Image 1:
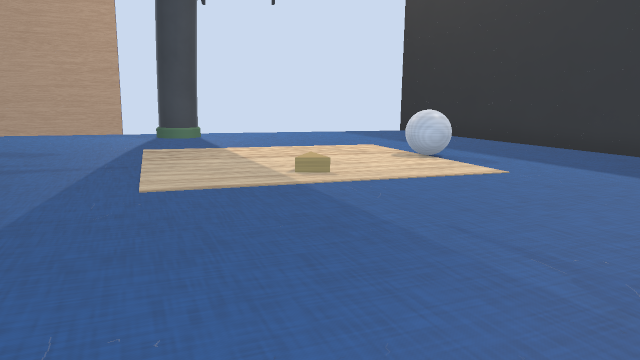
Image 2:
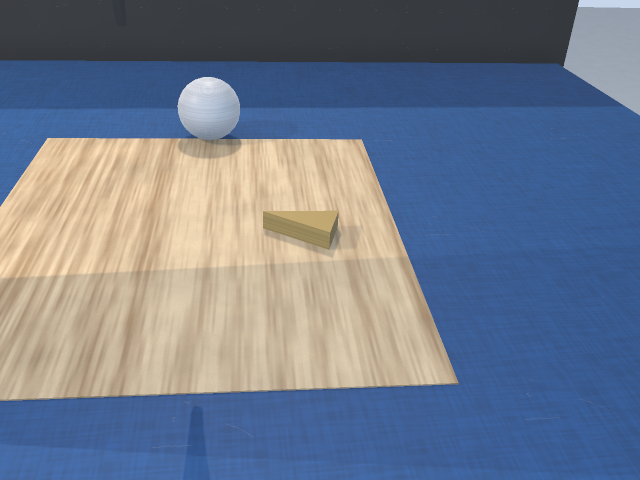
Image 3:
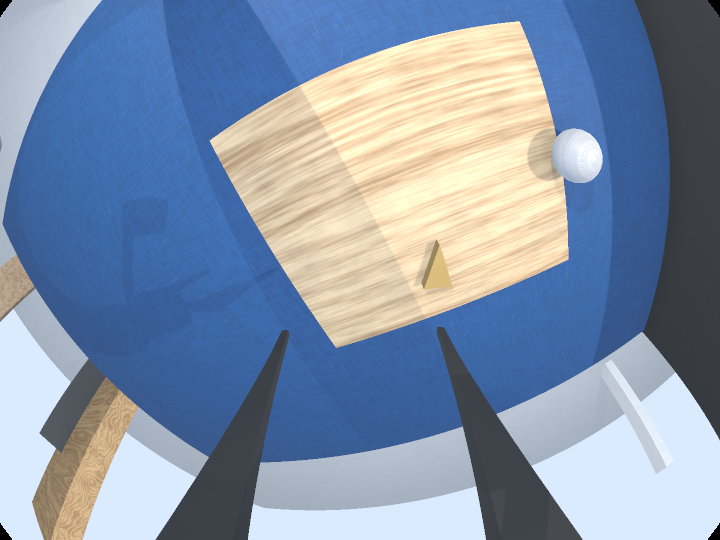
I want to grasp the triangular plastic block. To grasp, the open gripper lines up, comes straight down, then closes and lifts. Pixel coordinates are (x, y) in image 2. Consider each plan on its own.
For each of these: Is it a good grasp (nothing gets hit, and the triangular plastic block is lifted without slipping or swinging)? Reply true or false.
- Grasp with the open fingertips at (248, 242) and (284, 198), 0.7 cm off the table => true
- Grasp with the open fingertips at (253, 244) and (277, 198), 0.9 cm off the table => true
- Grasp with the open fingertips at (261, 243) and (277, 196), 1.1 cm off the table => true
